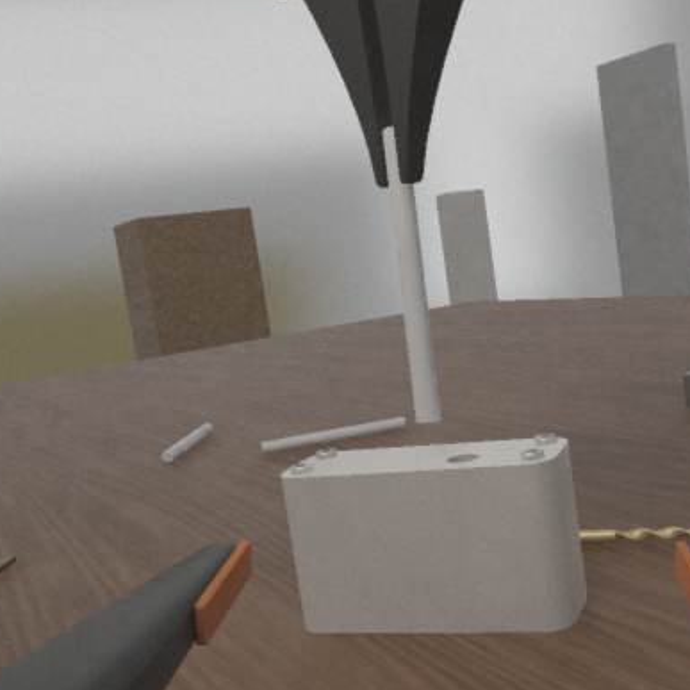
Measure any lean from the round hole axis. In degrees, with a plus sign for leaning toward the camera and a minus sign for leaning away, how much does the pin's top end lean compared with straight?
-8°

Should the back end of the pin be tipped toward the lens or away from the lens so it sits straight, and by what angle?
Toward the lens, 8°

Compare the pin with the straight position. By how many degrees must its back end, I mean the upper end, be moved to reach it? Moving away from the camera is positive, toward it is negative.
-8°

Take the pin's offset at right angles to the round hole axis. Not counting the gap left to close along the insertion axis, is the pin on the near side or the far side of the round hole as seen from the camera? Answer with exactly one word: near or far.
far

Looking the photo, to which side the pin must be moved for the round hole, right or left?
Right

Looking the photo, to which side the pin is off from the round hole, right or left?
Left
